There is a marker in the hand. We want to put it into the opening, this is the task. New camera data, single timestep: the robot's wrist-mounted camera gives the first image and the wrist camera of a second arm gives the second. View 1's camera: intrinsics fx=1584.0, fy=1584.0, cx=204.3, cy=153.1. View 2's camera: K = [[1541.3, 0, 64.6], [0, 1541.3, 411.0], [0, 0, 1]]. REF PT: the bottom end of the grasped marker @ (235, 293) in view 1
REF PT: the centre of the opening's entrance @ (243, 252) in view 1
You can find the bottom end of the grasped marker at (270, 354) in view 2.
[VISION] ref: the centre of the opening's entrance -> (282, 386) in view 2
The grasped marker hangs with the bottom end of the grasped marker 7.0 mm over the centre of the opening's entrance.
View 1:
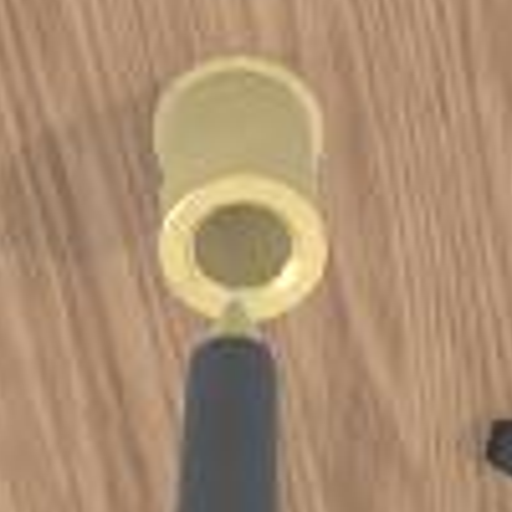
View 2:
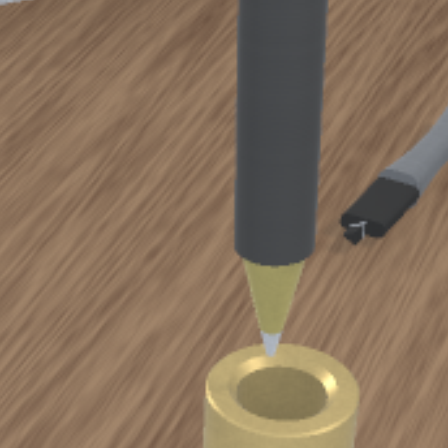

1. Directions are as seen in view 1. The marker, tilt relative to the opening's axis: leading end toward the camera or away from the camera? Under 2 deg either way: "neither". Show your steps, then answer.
If it were straight, the marker would be seen about 31° from end-on
It's seen about 31° from end-on
Its back end leans 31 - 31 = 0°
So: neither
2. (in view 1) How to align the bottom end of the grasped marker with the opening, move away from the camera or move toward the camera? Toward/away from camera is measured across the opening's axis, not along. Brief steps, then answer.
View 1: leading end at (235, 293), opening at (243, 252)
View 2: leading end at (270, 354), opening at (282, 386)
Let g be the gap along the axis, d the offset away from view 1's camera, and s the offset to the right in view 1
s ≈ -1.3 mm
In view 1 it looks 5.5 mm out along the axis: 0.5 g + 0.87 d + 0.01 s = 5.5
In view 2 it looks 4.7 mm out along the axis: 0.79 g - 0.55 d - 0.25 s = 4.7
Solving: g = 7.1 mm, d = 2.3 mm
So: Toward
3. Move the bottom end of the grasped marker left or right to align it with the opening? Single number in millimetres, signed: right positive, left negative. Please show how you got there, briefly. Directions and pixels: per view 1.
Leading end at (235, 293), opening at (243, 252)
Gap along the axis ≈ 7.0 mm
Pushed straight in, it lands at (234, 267)
Its miss has a component of 9.3 px left
Scale that way ≈ 7.24 px/mm
Offset = 9.3 / 7.24 = 1.3 mm
So: 1.3
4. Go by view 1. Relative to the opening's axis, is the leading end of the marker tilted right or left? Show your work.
Leading end at (235, 293)
30 mm back along its center line: (230, 427)
If it were straight, that would be at (239, 426)
The difference has a component of 9.6 px left
At about 8.51 px/mm, that's 9.6 / 8.51 = 1.1 mm
Its back end leans asin(1.1 / 30) = 2° that way, so its leading end points right
So: Right
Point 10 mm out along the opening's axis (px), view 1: (244, 290)
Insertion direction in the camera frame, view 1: [0.00, -0.44, 0.90]
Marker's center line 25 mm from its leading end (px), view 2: (275, 206)
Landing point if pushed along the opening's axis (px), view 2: (267, 391)
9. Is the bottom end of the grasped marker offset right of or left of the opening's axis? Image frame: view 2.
Left
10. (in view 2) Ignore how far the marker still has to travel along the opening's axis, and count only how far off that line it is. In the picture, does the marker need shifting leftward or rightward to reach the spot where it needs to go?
It needs shifting rightward.
